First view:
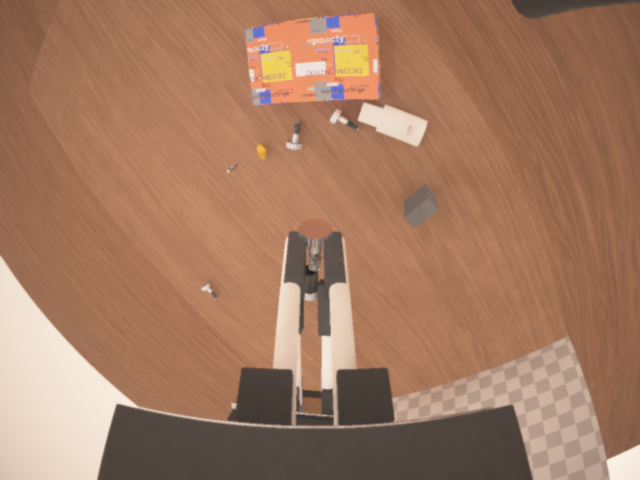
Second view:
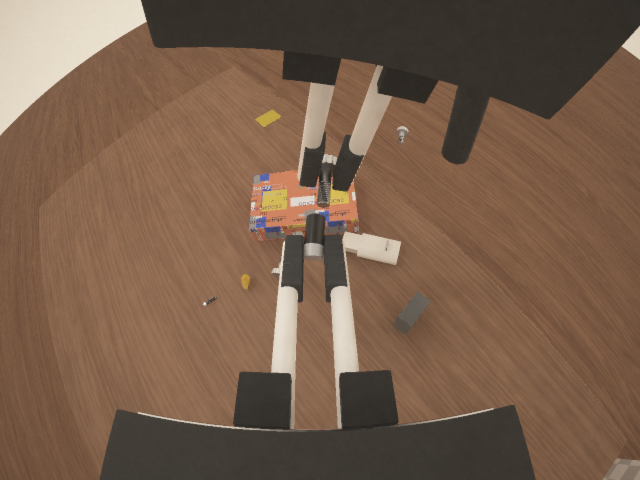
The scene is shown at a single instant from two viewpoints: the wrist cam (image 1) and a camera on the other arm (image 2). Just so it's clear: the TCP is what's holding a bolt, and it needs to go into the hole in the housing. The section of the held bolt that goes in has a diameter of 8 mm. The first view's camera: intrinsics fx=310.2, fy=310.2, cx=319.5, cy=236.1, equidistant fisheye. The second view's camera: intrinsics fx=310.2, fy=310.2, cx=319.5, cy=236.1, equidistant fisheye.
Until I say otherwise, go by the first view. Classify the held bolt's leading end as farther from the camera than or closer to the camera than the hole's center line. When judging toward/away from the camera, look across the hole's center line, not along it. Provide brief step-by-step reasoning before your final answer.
The first view: leading end at (315, 266), hole at (309, 270)
The second view: leading end at (323, 205), hole at (316, 217)
Let g be the gap along the axis, d the offset away from the first view's camera, and s the offset to the right in the first view
s ≈ 3.4 mm
In the first view it looks 2.2 mm out along the axis: 0.69 g + 0.73 d - 0.01 s = 2.2
In the second view it looks 7.5 mm out along the axis: 0.92 g - 0.39 d - 0.04 s = 7.5
Solving: g = 6.9 mm, d = -3.4 mm
Final answer: Closer
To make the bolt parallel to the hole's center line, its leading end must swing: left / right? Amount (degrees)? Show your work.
Leading end at (315, 266)
30 mm back along its center line: (315, 229)
If it were straight, that would be at (315, 229)
The difference has a component of 0.1 px left
At about 1.77 px/mm, that's 0.1 / 1.77 = 0.1 mm
Its back end leans asin(0.1 / 30) = 0° that way
Final answer: 0°
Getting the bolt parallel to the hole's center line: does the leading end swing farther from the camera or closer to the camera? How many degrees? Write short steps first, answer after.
If it were straight, the bolt would be seen about 44° from end-on
It's seen about 45° from end-on
Its back end leans 45 - 44 = 1° farther from the camera, so its leading end points closer to the camera
Final answer: 1° farther
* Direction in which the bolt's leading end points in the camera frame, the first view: [-0.01, 0.77, 0.64]
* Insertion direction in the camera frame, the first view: [-0.02, 0.76, 0.65]
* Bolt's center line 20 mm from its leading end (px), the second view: (325, 176)
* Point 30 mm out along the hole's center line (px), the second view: (319, 174)
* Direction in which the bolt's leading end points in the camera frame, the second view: [-0.06, 0.94, -0.34]
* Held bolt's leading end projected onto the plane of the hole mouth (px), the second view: (322, 215)
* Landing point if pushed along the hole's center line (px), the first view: (314, 273)
